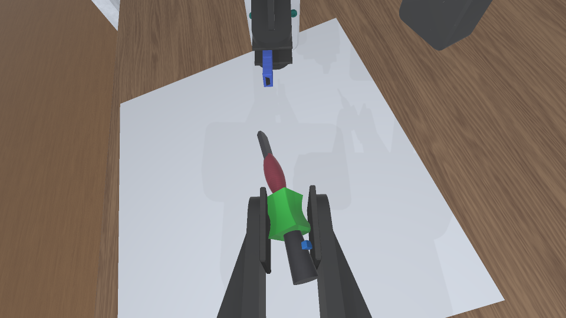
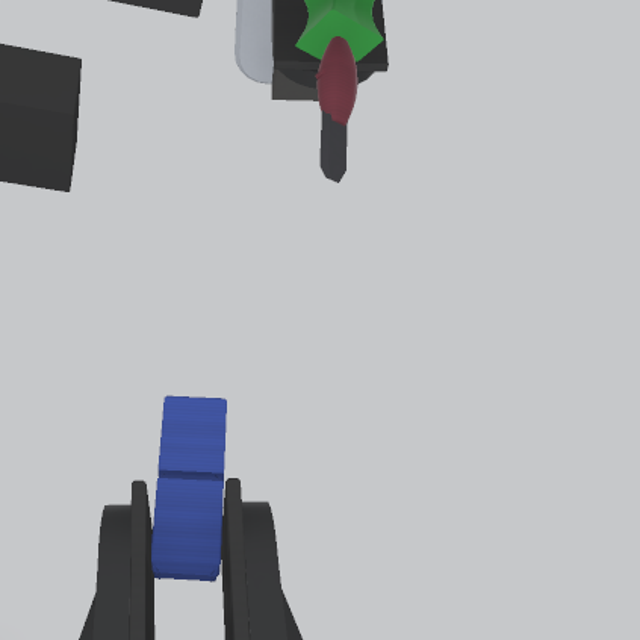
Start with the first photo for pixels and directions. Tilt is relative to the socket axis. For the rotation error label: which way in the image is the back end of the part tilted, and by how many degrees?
Right, 14°
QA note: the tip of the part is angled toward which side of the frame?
Left
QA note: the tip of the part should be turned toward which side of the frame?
Right
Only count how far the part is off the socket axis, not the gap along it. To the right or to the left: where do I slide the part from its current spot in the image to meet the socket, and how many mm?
To the right, 2.6 mm
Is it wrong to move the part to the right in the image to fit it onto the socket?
No
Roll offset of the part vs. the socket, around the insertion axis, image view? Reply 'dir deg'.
ccw 32
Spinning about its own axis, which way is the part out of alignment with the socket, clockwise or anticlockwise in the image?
It's out anticlockwise.
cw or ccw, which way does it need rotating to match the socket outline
cw
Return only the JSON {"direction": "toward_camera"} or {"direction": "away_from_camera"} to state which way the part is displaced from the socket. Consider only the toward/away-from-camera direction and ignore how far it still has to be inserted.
{"direction": "toward_camera"}
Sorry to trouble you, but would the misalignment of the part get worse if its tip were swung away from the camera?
Yes
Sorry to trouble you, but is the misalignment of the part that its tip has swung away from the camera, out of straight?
Yes
